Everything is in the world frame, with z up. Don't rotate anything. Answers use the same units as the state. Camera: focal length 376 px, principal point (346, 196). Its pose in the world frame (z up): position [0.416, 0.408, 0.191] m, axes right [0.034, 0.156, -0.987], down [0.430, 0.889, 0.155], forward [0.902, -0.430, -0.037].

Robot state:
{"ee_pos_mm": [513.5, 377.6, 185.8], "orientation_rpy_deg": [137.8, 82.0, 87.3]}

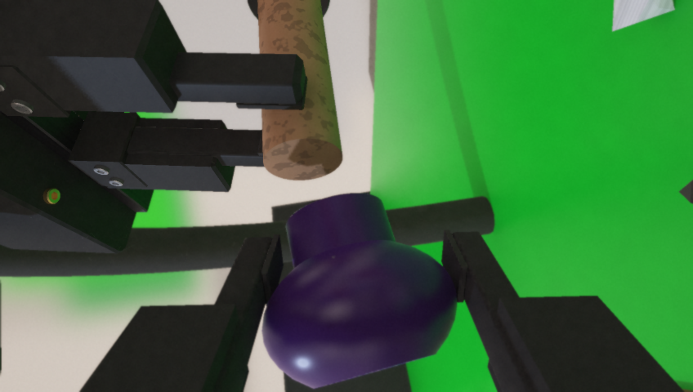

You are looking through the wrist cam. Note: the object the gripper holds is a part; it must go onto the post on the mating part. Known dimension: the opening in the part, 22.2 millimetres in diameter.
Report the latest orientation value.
[137.8, 82.0, 87.3]
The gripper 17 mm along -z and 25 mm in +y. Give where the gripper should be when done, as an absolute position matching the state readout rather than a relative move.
[513.5, 402.6, 168.8]
